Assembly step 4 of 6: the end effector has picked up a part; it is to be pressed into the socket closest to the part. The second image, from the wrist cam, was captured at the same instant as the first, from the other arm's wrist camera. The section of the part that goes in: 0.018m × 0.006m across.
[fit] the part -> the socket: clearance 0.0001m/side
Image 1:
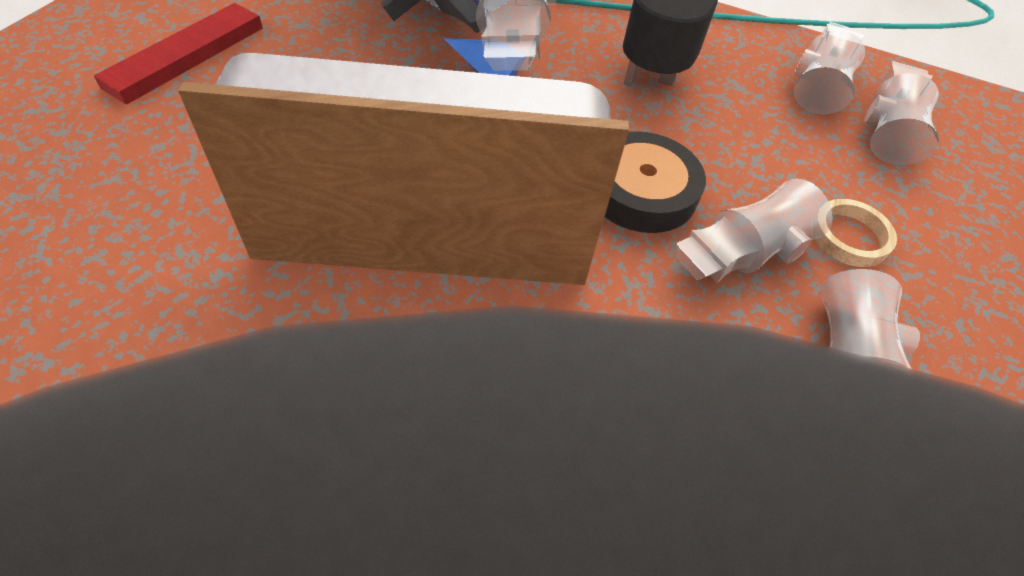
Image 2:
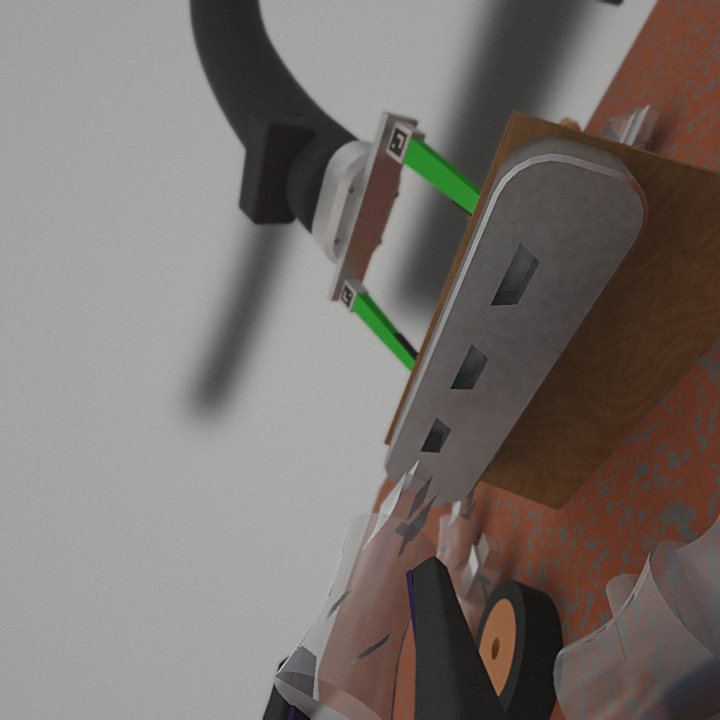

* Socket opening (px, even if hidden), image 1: [508, 108]
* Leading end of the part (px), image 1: [510, 63]
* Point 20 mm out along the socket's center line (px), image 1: [511, 72]
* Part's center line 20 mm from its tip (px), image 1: [512, 27]
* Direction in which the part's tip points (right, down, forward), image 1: [-0.05, 0.86, -0.51]
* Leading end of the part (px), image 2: [416, 478]
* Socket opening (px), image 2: [436, 438]
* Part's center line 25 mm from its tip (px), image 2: [390, 547]
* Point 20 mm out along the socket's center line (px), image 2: [426, 484]
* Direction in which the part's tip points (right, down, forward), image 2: [0.37, -0.54, 0.76]
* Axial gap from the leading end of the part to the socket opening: 19.8 mm
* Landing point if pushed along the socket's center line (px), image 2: [427, 433]
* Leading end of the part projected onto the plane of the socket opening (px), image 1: [507, 99]
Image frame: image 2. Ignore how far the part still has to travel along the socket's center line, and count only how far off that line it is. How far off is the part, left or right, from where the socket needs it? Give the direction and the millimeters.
3.4 mm left
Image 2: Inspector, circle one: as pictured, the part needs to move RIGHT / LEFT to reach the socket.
Right
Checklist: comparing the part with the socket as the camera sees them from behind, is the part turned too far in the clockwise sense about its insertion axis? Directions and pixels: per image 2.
Yes
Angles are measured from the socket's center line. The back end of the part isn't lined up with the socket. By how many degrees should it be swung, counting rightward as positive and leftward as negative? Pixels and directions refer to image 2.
+5.1°
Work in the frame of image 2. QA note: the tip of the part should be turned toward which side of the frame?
Left
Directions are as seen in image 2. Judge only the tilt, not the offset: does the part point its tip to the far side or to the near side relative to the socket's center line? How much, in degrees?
1.0° to the far side
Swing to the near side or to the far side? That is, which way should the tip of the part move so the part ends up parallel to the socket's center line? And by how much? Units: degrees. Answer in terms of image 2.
1.0° to the near side
